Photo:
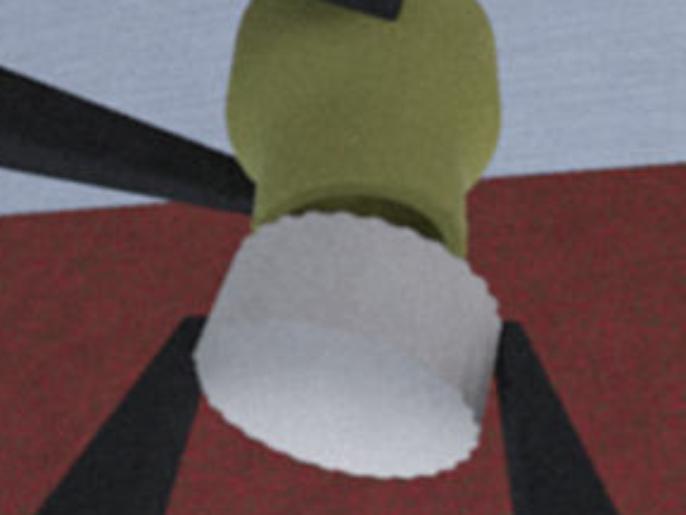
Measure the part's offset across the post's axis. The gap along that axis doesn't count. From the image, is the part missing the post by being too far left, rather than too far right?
No

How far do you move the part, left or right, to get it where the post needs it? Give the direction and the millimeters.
1.4 mm left

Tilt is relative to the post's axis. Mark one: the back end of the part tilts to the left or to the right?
left

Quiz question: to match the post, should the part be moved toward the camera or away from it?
Away from it

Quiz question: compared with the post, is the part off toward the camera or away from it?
Toward it
